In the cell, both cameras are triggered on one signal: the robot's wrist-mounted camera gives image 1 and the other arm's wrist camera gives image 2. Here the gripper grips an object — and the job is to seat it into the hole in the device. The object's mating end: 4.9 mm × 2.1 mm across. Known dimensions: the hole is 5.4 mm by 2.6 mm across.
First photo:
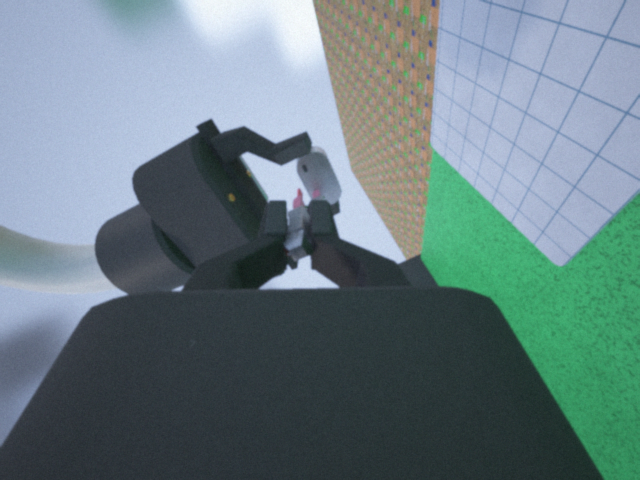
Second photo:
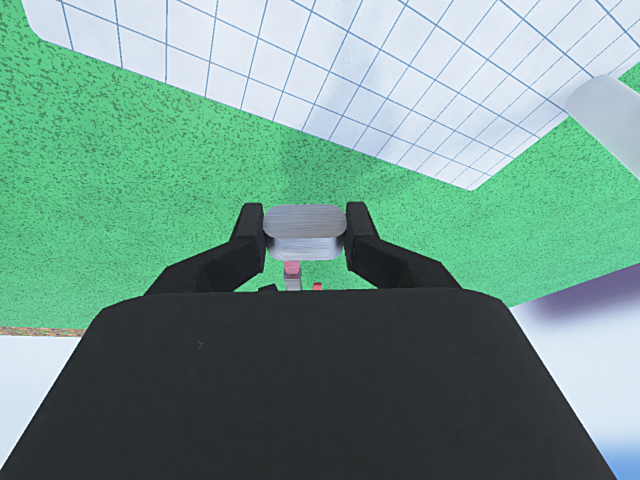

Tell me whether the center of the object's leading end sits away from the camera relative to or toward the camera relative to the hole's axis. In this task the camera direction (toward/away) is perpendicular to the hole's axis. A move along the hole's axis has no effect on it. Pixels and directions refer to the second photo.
toward
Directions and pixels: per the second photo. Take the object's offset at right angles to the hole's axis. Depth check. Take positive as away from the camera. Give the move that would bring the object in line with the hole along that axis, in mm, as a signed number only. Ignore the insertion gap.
+6.4
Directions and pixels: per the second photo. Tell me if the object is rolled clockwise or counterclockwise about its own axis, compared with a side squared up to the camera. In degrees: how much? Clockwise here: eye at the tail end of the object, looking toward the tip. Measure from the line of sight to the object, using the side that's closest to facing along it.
Can't tell exactly from this view: probably between 31 deg clockwise and 2 deg clockwise. A closer look or another angle would help.
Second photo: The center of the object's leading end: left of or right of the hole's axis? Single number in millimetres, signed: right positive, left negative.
-4.4
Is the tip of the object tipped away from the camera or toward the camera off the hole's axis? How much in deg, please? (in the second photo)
Hard to tell from this view: probably between 18 deg toward and 12 deg away. I'd look again from closer, or from another side.
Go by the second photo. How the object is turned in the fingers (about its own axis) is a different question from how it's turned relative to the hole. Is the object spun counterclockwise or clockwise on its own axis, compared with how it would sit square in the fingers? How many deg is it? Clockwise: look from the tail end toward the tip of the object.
Unclear from this view: somewhere between 21 deg counterclockwise and 50 deg counterclockwise. A closer look or another angle would help.
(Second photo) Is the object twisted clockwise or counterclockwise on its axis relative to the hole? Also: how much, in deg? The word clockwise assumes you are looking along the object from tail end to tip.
Can't tell exactly from this view: somewhere between 14 deg clockwise and 16 deg counterclockwise. I'd look again from closer, or from another side.
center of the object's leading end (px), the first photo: (300, 191)
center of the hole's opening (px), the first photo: (304, 168)
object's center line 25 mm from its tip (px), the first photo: (299, 212)
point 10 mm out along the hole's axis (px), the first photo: (305, 173)
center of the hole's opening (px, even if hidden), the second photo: (328, 250)
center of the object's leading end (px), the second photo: (317, 283)
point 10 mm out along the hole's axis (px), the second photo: (327, 262)
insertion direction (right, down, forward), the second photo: [0.01, -0.66, -0.75]
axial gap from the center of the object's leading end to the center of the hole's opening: 20.8 mm
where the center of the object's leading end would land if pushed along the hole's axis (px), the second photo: (318, 260)
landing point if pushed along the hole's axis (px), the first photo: (300, 179)
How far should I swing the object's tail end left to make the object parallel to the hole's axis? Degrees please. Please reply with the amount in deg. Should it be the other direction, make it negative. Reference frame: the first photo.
0
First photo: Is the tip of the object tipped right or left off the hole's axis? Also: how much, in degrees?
0 deg
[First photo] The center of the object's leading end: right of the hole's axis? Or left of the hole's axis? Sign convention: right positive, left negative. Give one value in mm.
-2.9
